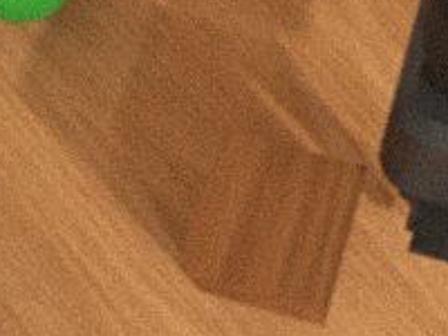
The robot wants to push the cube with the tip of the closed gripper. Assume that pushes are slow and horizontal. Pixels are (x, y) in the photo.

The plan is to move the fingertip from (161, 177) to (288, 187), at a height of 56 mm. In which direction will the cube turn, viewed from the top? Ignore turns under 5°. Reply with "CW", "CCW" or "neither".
CW
